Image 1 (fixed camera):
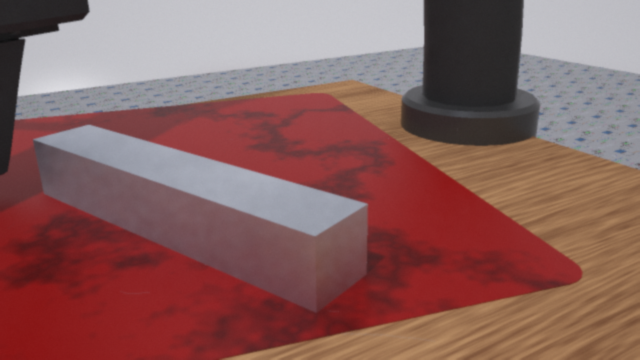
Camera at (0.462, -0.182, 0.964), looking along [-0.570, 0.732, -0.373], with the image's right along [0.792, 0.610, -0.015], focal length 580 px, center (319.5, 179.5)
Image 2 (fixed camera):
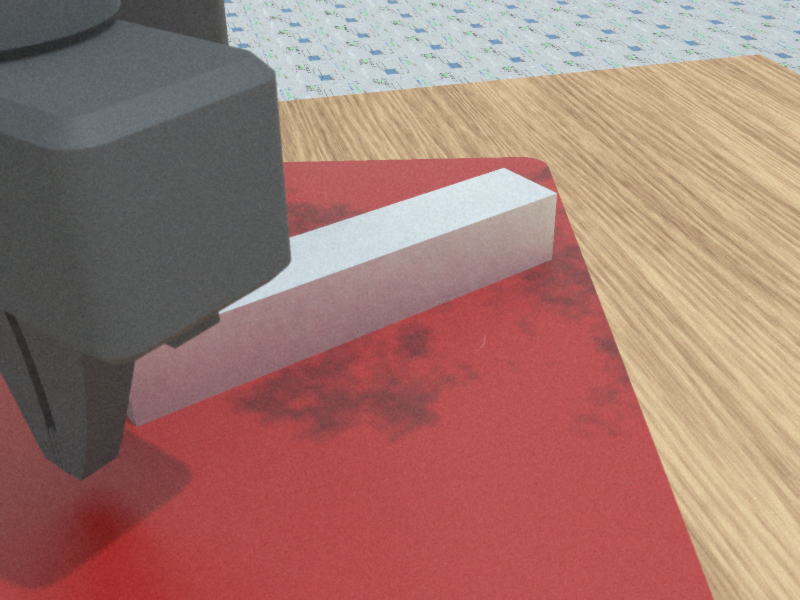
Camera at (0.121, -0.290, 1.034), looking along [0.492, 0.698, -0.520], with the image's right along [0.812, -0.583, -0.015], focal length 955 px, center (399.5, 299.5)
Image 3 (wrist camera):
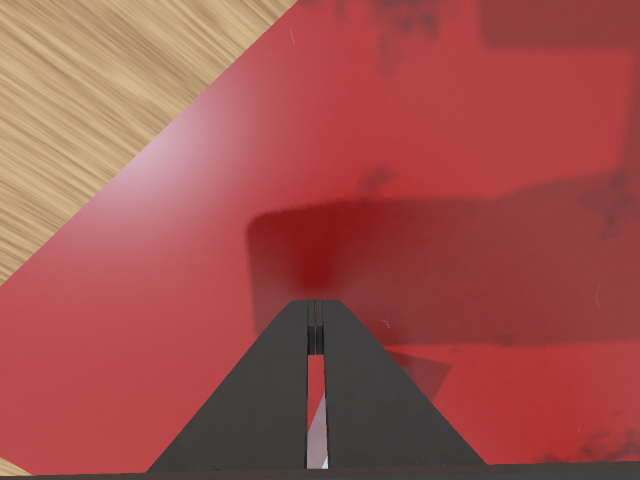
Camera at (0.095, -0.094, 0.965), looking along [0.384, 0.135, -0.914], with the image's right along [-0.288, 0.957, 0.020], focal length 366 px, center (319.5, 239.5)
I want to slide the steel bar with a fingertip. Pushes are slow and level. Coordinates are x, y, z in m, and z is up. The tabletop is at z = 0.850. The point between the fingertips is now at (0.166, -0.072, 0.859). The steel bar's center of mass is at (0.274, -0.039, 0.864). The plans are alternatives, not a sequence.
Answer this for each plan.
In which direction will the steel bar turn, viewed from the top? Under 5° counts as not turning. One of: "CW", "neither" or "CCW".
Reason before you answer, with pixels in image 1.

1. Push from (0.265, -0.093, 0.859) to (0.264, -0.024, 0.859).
Center of mass: (177, 198)
Path: (50, 251) to (191, 192)
Looking along the push, its line passes 0.009 m left of the center of mass.
Pushing on the left turns it clockwise.
Answer: CW

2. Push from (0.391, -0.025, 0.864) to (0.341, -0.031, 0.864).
Center of mass: (177, 198)
Path: (442, 266) to (312, 233)
The line of the push goes through the center of mass.
That leaves almost no lever to turn it.
Answer: neither

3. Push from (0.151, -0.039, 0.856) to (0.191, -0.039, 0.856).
Center of mass: (177, 198)
Path: (36, 159) to (75, 175)
The line of the push goes through the center of mass.
That leaves almost no lever to turn it.
Answer: neither

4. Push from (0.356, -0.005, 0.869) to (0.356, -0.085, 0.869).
Center of mass: (177, 198)
Path: (383, 208) to (236, 303)
Looking along the push, its line passes 0.082 m left of the center of mass.
Pushing on the left turns it clockwise.
Answer: CW

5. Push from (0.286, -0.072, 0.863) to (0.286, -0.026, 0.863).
Center of mass: (177, 198)
Path: (131, 236) to (220, 197)
Looking along the push, its line passes 0.012 m right of the center of mass.
Pushing on the right turns it counterclockwise.
Answer: CCW

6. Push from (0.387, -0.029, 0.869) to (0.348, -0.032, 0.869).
Center of mass: (177, 198)
Path: (426, 254) to (327, 226)
Looking along the push, its line passes 0.003 m right of the center of mass.
That leaves almost no lever to turn it.
Answer: neither
